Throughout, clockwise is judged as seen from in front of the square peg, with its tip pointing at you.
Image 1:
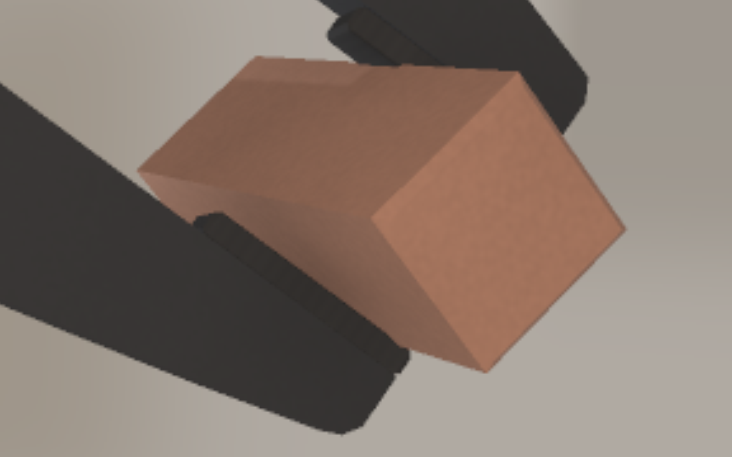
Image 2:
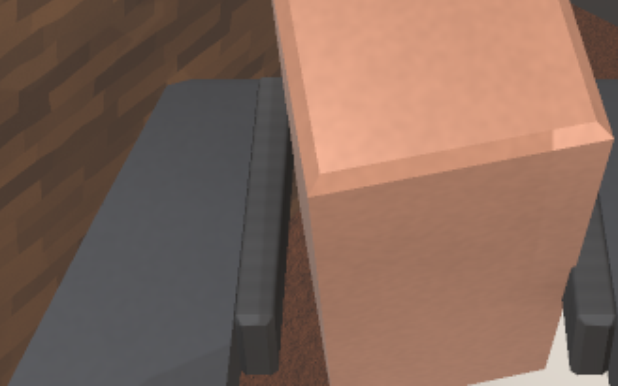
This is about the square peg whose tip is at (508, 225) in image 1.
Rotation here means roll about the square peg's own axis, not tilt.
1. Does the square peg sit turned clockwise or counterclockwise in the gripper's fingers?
clockwise

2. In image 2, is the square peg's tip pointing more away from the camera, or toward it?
away

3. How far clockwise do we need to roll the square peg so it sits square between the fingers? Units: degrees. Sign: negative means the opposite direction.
-11.4
